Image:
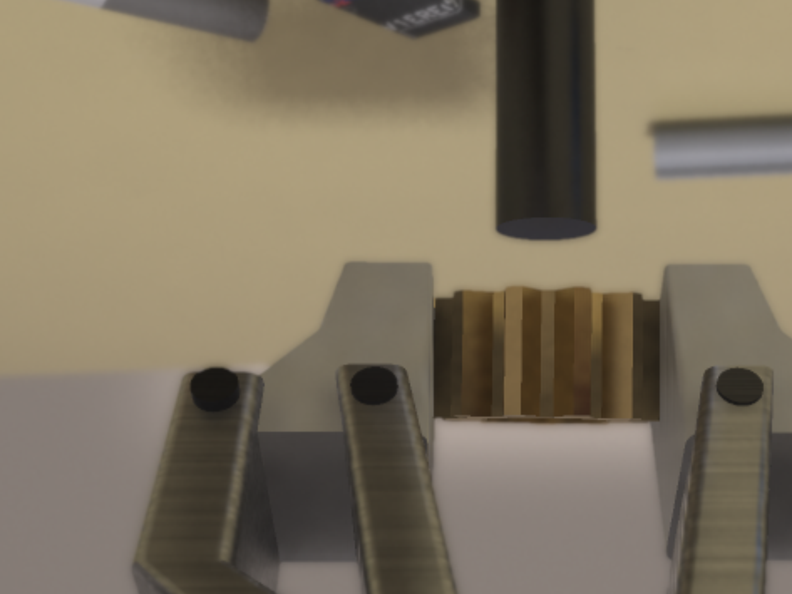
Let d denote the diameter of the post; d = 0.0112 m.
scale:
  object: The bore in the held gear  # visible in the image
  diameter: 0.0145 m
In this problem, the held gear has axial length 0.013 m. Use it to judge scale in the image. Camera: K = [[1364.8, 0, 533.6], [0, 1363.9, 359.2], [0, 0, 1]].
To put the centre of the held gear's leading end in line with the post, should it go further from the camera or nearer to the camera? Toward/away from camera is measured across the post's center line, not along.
nearer
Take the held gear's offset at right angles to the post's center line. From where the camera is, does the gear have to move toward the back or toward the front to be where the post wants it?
front
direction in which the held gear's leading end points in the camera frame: [0.01, -1.00, 0.09]
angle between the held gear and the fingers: 38°
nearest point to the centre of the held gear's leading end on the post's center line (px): (546, 294)
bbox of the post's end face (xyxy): [495, 217, 597, 241]
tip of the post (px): (546, 229)
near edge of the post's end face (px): (546, 217)
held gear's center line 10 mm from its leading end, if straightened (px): (547, 390)
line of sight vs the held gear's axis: 82°
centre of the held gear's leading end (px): (547, 301)
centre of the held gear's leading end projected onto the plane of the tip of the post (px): (546, 238)
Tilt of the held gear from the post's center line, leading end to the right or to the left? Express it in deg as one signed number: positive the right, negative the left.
1
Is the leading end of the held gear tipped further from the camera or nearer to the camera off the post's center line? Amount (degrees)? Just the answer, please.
3° nearer
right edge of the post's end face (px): (597, 229)
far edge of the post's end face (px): (546, 241)
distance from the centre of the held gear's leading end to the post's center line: 4 mm
